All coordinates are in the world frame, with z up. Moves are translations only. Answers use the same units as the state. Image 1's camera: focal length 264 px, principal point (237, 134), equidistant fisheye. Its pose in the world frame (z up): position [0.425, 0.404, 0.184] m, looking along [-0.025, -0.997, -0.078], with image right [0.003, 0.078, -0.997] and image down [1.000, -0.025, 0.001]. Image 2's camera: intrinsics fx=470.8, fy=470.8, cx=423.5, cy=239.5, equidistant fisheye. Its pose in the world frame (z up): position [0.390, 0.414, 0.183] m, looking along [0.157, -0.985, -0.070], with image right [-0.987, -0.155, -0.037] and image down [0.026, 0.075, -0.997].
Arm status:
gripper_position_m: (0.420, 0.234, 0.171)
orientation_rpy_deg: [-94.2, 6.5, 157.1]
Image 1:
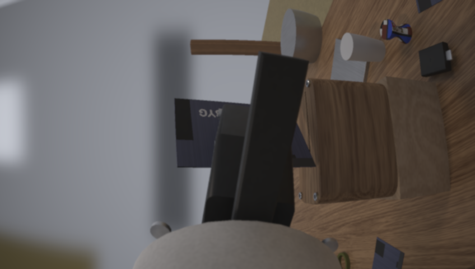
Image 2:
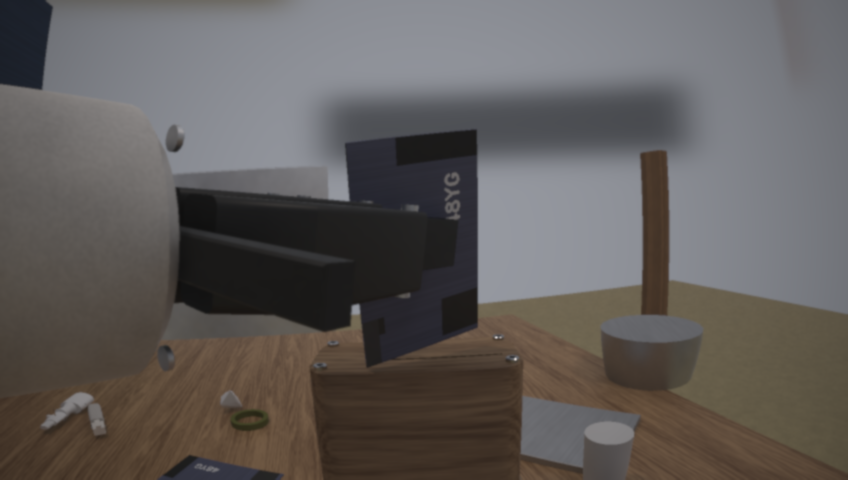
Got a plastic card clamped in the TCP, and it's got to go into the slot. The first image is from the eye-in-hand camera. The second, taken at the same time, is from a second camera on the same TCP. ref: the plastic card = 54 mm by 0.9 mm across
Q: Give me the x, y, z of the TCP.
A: (0.420, 0.234, 0.171)
